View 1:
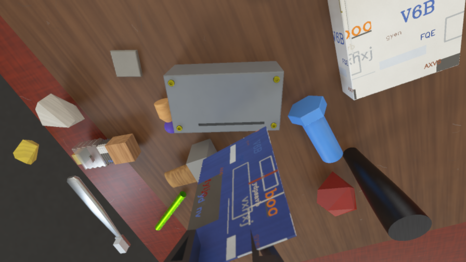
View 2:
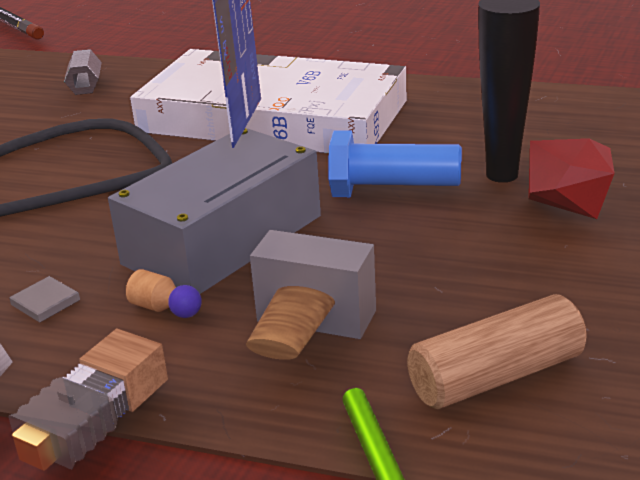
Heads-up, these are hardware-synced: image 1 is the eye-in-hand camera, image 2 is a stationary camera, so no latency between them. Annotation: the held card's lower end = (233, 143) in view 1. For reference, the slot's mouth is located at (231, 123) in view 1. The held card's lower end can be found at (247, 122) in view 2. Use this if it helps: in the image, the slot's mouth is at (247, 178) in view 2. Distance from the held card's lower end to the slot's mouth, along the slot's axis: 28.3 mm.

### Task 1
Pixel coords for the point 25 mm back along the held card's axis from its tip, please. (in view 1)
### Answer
(233, 164)
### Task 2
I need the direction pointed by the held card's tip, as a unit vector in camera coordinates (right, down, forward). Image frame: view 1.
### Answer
[0.01, -0.47, 0.88]
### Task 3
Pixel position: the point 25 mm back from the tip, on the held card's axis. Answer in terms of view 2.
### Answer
(241, 70)
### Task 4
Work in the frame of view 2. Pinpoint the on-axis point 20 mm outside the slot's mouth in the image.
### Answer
(243, 139)
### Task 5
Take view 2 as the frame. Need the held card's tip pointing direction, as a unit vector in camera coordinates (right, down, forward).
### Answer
[0.08, 0.86, 0.50]
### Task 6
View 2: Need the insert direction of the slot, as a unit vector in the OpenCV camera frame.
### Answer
[0.06, 0.85, 0.52]
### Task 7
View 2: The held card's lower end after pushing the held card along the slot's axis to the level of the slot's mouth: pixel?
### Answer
(253, 177)
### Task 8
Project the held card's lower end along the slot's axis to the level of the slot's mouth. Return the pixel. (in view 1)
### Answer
(233, 125)
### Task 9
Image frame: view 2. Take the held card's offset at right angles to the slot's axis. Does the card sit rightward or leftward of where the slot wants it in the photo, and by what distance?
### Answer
Rightward, 2.6 mm
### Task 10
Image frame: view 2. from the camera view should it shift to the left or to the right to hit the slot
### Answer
to the left
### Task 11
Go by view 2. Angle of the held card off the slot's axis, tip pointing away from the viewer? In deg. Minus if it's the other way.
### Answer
-1
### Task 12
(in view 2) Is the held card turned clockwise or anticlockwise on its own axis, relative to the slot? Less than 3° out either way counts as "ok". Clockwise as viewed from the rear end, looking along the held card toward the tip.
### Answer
anticlockwise
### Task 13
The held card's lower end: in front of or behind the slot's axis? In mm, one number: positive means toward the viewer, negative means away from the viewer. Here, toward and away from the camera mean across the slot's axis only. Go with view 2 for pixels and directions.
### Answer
0.0
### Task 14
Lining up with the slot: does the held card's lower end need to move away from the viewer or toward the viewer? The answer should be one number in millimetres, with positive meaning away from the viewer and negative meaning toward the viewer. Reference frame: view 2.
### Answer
0.0
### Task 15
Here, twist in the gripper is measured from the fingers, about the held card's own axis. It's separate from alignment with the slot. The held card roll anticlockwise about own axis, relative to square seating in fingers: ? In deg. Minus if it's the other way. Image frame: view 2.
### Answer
25
